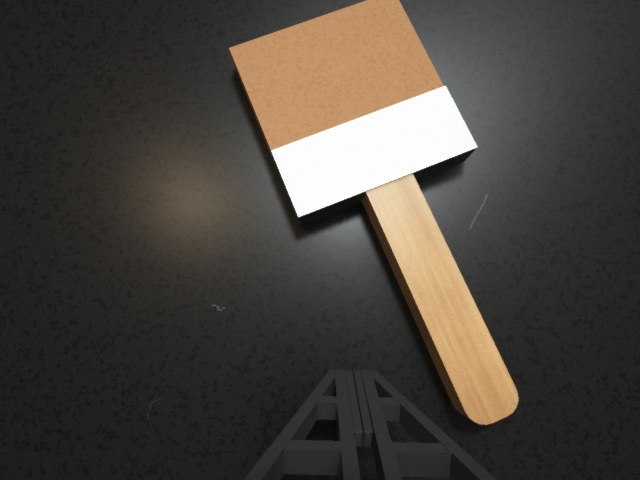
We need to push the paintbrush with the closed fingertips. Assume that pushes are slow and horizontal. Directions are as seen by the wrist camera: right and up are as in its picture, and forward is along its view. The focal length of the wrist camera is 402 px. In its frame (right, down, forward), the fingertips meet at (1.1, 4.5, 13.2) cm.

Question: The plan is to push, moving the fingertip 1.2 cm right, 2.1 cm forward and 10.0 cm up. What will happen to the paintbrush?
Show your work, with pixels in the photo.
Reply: The push goes from (352, 376) to (379, 95).
In the photo, it goes mostly up.
The center of mass is at (373, 159).
The push's line passes through the center of mass.
Pushing up, through the center of mass, slides it with almost no turn.
Answer: It slides along with almost no turn.
